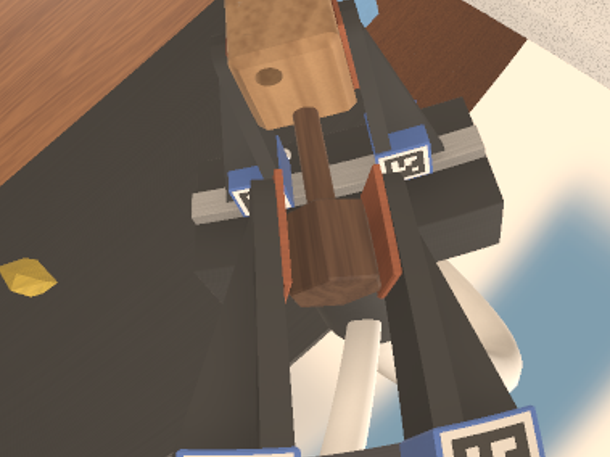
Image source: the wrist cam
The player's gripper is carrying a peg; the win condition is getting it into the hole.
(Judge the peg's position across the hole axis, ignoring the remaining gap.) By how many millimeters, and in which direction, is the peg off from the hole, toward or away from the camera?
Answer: 1.3 mm away from the camera

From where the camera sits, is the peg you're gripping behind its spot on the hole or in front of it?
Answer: Behind

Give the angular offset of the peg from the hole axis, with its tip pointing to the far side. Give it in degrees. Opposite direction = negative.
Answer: -1

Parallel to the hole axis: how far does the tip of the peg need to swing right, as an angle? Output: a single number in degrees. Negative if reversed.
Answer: 1
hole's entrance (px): x=268, y=77
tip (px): x=305, y=114
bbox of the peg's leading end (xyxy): [292, 106, 318, 121]
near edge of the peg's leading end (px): x=304, y=106

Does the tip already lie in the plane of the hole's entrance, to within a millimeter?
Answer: no
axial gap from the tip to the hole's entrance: 11.1 mm
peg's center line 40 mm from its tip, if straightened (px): x=331, y=286
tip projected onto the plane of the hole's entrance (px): x=299, y=76
